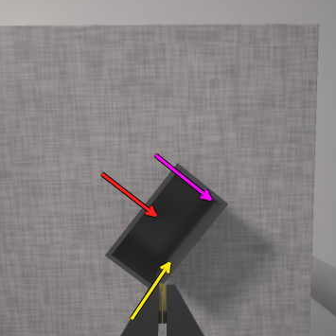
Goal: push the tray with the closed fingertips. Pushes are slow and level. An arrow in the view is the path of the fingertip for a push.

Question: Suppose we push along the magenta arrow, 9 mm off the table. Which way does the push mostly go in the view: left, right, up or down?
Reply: right

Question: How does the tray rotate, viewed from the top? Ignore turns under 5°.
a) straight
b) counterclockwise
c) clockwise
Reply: c
